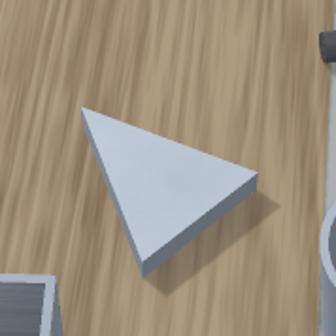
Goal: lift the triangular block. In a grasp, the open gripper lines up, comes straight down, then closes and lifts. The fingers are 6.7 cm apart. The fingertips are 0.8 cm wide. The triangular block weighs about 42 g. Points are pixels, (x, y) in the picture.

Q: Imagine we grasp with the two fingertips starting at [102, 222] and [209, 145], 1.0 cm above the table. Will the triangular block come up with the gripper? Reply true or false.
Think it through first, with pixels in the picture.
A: Way in: clear.
The fingers overlap it by 0.4 cm from their tips.
Width at the pads: 5.0 cm
Once gripped, the pads press on it about 25° from head-on.
Weight: about 42 g
Center of mass: [159, 187], 0.1 cm horizontally from the middle of where it's gripped
The pads can hold that.
Answer: true
